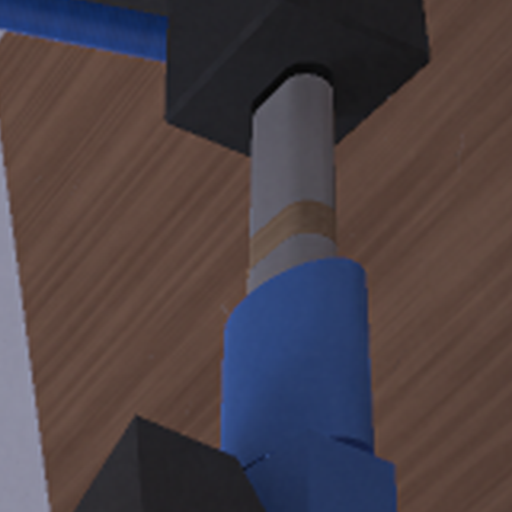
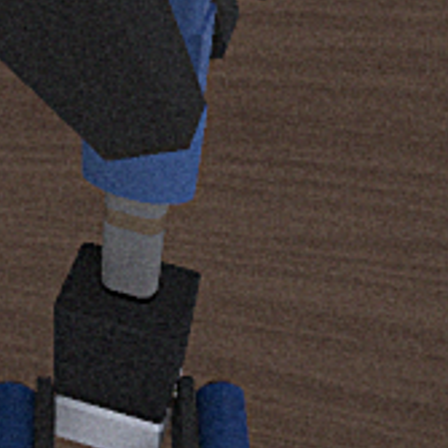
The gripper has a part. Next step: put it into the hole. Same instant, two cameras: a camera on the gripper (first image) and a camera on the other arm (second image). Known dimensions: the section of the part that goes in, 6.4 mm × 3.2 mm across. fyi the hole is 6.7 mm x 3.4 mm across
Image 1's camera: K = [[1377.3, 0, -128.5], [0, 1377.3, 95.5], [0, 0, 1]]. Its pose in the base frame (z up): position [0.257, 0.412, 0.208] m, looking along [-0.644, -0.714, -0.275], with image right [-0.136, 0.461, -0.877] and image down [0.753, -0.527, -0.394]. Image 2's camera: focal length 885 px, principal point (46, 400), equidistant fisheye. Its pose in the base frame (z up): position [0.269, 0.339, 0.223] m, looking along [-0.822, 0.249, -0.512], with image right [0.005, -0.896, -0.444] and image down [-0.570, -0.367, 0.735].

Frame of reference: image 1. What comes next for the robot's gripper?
It's lined up and straight, so slide it straight in.
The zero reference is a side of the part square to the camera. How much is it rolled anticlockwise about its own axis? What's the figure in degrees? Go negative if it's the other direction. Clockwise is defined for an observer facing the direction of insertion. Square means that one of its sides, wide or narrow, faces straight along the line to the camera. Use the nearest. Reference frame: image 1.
-34
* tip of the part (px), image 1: (291, 104)
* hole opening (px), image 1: (291, 94)
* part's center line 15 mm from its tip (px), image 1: (292, 292)
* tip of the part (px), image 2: (129, 283)
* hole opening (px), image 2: (128, 288)
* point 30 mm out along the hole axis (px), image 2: (148, 70)
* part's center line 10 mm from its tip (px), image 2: (134, 223)
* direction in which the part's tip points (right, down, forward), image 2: [0.02, 0.52, 0.86]
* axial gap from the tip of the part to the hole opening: 0.9 mm
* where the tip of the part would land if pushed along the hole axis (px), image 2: (128, 288)
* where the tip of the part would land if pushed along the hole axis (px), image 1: (291, 94)
